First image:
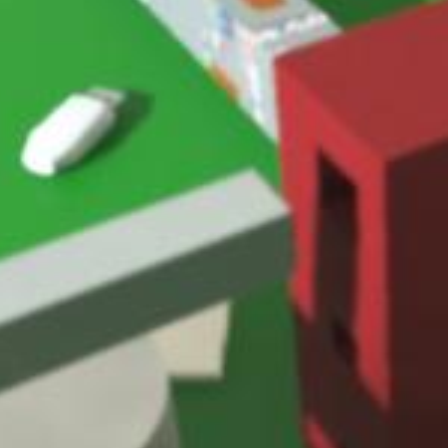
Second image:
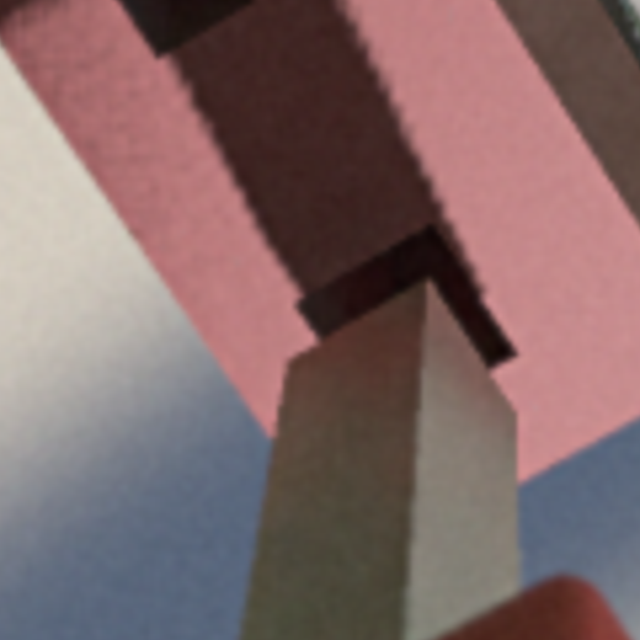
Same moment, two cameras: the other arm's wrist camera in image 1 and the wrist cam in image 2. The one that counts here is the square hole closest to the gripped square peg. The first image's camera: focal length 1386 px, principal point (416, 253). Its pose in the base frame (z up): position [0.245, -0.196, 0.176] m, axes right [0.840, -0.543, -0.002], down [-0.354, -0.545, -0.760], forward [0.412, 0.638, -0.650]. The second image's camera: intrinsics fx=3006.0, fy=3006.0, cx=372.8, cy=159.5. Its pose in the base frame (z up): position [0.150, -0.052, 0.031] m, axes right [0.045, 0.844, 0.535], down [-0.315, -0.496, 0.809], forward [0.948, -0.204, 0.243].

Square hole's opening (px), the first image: (337, 196)
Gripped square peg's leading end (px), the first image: (278, 219)
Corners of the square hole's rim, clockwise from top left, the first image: (315, 143), (357, 185), (360, 250), (319, 207)
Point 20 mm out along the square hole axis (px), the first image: (174, 260)
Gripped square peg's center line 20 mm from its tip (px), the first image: (107, 285)
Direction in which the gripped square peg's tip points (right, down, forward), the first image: [0.84, -0.35, 0.41]
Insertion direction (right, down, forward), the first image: [0.84, -0.35, 0.41]
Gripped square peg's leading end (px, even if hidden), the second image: (401, 382)
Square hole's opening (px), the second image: (406, 329)
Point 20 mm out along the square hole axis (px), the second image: (392, 480)
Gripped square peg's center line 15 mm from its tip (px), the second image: (392, 502)
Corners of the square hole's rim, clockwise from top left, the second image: (292, 303), (432, 222), (520, 354), (380, 433)
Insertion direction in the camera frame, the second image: [0.04, -0.31, 0.95]
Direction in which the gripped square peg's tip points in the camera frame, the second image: [0.04, -0.31, 0.95]
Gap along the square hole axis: 7.5 mm
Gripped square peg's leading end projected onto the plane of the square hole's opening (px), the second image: (406, 329)
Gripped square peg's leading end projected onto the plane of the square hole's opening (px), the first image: (337, 196)

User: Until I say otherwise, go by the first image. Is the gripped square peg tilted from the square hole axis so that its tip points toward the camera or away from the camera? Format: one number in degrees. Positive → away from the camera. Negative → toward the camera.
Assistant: 0

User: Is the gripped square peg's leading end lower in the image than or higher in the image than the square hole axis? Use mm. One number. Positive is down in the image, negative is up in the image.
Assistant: 0.0
